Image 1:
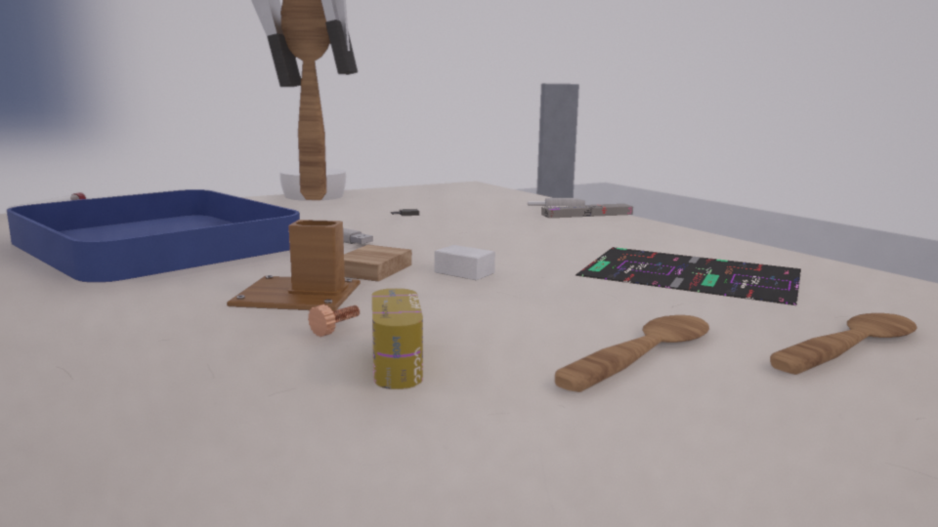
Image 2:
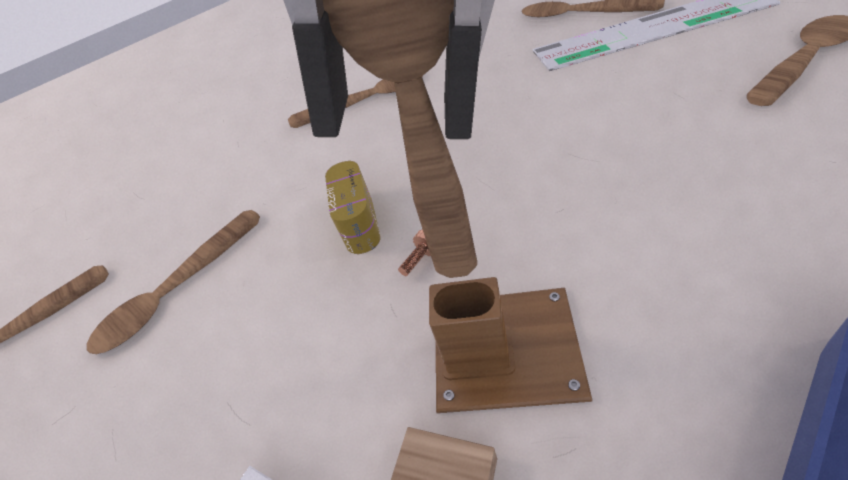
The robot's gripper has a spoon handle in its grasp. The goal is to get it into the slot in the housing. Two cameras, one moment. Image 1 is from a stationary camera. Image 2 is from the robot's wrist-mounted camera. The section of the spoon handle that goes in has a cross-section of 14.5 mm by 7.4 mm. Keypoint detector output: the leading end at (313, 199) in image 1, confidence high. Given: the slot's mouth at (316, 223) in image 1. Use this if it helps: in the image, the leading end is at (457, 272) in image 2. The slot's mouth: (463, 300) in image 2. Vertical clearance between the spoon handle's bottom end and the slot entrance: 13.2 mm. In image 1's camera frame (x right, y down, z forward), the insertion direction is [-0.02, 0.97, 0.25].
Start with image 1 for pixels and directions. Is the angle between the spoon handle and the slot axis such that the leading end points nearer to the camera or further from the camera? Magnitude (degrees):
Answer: 0°

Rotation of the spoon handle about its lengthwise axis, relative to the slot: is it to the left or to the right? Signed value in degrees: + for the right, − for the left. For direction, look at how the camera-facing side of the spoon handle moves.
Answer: 0

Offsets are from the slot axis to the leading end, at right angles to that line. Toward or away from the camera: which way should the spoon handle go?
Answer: Away from the camera

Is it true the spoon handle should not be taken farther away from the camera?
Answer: No

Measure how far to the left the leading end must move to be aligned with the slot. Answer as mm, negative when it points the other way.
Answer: -0.8
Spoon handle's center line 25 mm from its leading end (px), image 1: (312, 152)
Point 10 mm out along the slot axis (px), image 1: (315, 204)
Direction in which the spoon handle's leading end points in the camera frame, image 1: [-0.02, 0.97, 0.24]
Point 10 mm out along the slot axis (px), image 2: (459, 283)
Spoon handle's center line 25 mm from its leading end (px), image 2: (444, 220)
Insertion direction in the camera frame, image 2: [0.21, 0.67, 0.71]
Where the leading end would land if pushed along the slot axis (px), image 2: (463, 294)
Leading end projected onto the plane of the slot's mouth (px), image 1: (314, 223)

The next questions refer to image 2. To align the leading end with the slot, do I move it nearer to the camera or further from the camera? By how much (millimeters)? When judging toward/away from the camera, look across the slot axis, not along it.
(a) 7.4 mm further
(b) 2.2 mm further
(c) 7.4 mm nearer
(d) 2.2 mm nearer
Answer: d

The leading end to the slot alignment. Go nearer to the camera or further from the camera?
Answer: Nearer
